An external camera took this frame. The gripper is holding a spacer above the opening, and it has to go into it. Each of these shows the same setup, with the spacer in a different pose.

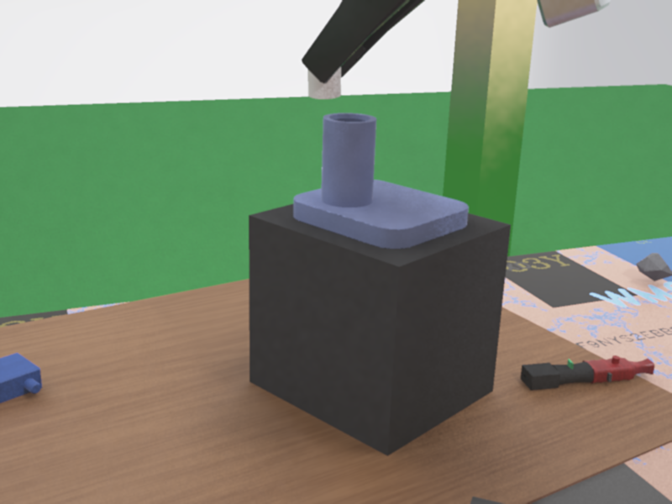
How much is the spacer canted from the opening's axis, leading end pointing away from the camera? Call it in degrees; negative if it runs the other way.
6
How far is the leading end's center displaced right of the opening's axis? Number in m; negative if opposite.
-0.0131
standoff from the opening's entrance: 0.0104 m

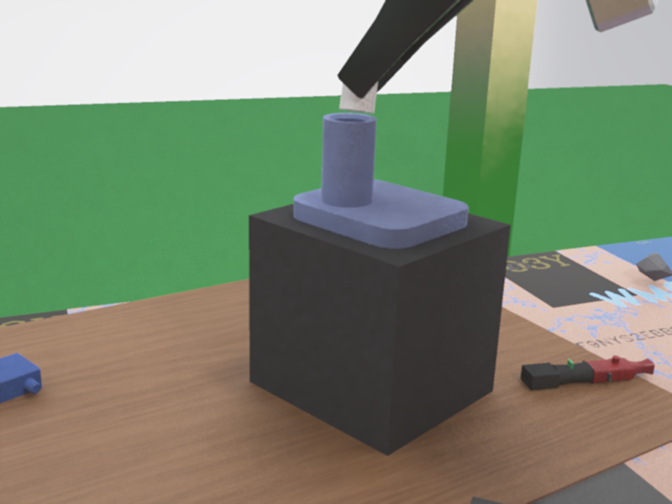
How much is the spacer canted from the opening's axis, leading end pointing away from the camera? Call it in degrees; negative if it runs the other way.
-13
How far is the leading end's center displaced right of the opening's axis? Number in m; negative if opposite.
0.0032
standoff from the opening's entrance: 0.0062 m

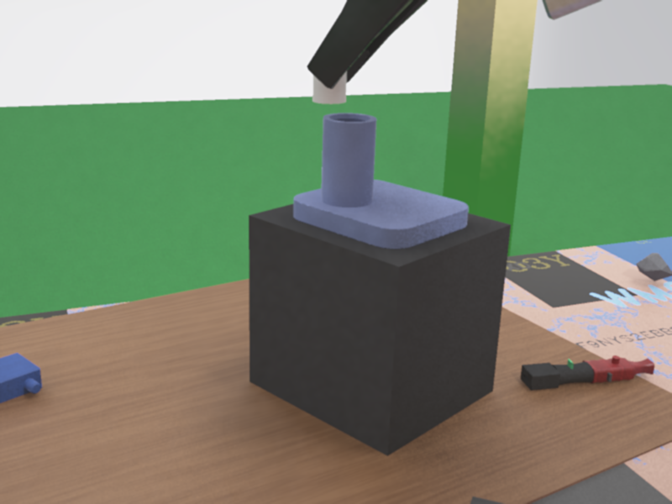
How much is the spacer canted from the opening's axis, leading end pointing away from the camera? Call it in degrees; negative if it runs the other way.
0
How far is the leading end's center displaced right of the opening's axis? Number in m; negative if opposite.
-0.0106
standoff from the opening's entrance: 0.0076 m

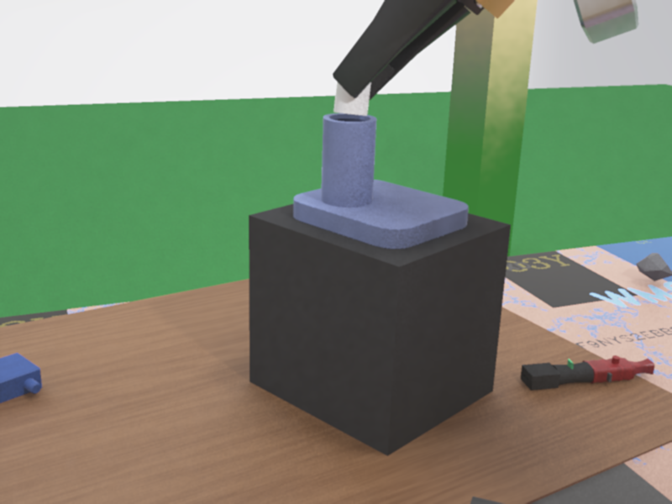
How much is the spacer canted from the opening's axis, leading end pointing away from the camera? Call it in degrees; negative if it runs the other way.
-10
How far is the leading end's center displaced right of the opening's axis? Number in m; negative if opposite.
0.0002
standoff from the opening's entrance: 0.0020 m

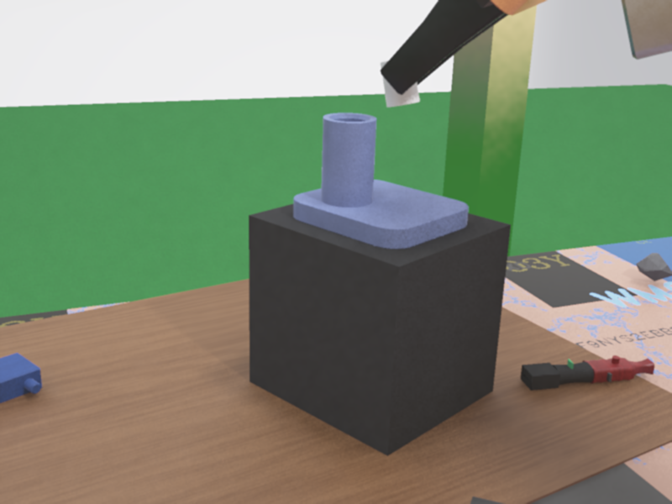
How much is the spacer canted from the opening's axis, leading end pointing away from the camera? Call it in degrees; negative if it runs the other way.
-7
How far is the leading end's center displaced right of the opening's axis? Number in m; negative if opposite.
0.0268
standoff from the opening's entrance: 0.0064 m

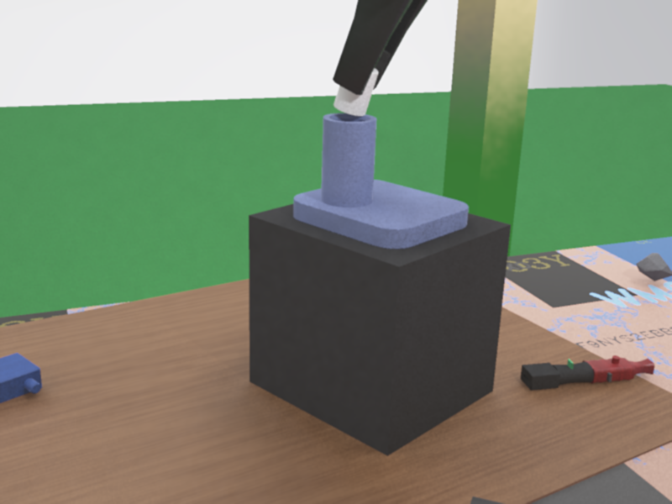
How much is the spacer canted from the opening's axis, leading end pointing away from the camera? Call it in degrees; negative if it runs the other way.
5
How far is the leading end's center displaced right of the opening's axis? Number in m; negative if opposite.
-0.0004
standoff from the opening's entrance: 0.0024 m

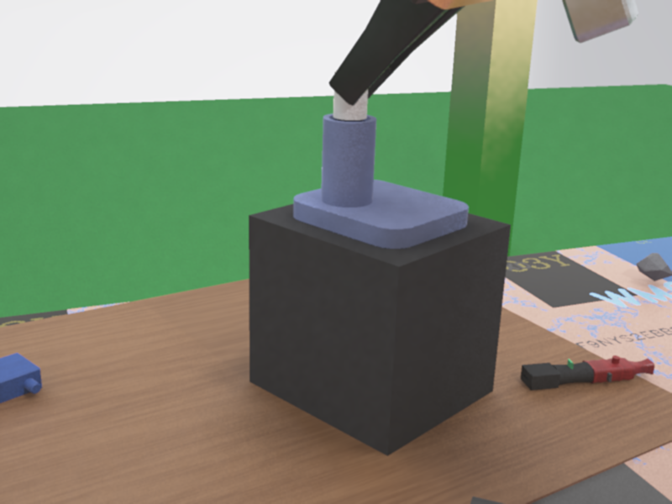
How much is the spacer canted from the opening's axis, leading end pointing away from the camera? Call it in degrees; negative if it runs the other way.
0
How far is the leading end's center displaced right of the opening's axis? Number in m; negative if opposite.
0.0000
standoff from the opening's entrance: 0.0004 m

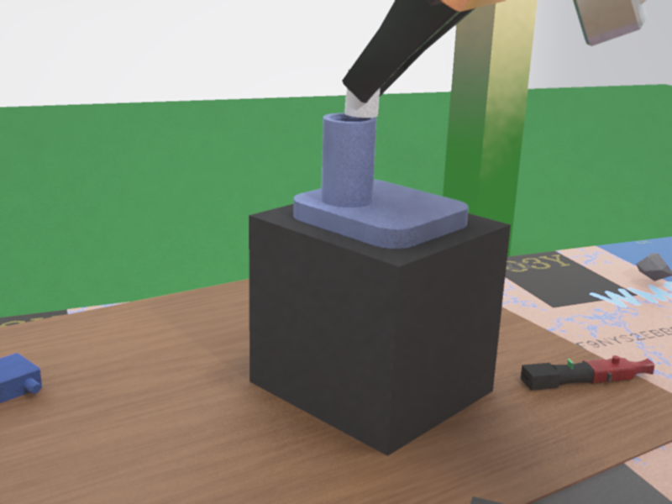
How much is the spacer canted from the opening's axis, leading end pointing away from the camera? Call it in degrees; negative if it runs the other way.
-1
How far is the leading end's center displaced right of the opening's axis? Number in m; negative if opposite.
0.0057
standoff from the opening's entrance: 0.0005 m
